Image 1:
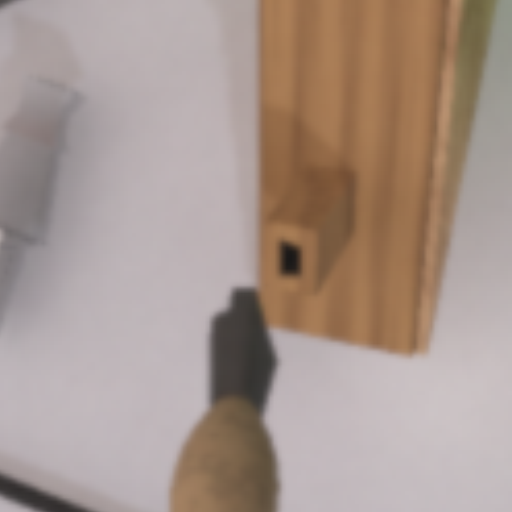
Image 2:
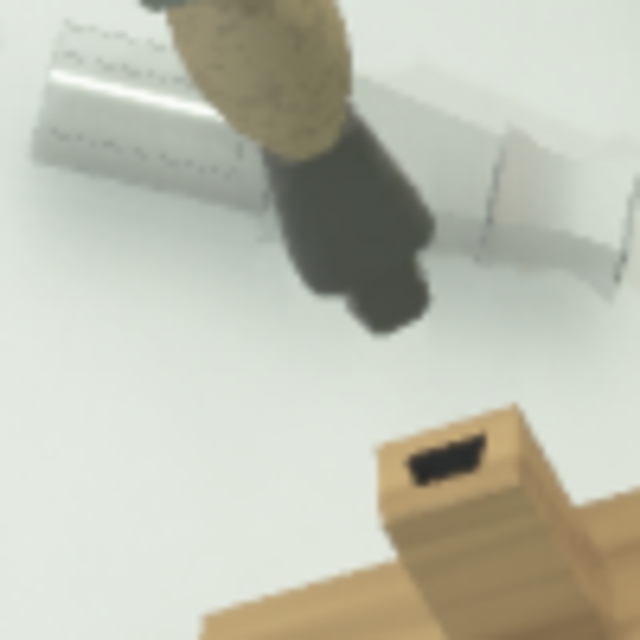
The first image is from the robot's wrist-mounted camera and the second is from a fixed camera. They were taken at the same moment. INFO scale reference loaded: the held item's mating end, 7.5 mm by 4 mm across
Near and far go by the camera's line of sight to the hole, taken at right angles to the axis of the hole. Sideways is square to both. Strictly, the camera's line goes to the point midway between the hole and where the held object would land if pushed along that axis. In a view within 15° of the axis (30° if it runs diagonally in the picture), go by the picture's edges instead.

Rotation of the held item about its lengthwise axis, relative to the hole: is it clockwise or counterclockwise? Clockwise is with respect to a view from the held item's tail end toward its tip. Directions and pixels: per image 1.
Counterclockwise
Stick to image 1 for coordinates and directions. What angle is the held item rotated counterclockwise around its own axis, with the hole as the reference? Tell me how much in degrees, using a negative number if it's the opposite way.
+19
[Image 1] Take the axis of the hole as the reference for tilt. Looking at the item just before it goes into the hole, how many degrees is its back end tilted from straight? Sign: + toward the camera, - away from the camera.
+15°
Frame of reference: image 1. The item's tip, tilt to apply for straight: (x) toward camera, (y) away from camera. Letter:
x
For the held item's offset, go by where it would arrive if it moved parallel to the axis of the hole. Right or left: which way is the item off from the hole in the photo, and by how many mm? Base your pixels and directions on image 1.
Left, 1.9 mm
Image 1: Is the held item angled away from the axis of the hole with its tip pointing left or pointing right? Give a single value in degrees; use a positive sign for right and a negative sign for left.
-12
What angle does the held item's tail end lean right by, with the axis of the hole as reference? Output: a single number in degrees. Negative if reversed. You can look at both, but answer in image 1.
+12
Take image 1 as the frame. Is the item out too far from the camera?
No
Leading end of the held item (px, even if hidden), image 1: (249, 299)
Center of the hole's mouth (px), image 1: (290, 260)
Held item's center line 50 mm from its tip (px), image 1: (226, 478)
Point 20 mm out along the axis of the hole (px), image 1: (250, 319)
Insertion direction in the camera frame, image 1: [0.38, -0.49, 0.78]
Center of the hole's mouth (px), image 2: (446, 461)
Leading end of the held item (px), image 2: (399, 315)
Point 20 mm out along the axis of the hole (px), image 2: (363, 317)
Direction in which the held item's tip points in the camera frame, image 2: [0.39, 0.40, 0.83]
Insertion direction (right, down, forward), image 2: [0.49, 0.62, 0.62]
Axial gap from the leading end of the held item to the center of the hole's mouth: 18.1 mm
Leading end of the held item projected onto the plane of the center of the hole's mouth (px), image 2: (474, 446)
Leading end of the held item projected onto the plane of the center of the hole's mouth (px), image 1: (286, 246)
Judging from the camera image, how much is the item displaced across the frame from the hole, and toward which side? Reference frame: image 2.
2.7 mm toward the right
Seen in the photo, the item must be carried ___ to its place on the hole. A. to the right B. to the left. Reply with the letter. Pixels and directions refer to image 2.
B
